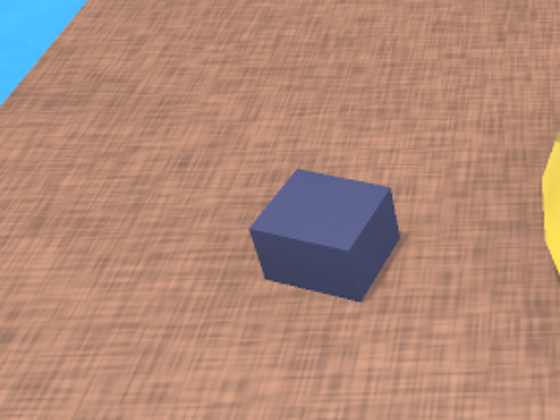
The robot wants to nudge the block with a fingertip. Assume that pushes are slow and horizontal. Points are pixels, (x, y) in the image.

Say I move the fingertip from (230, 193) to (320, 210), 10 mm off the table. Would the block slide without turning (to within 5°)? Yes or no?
No
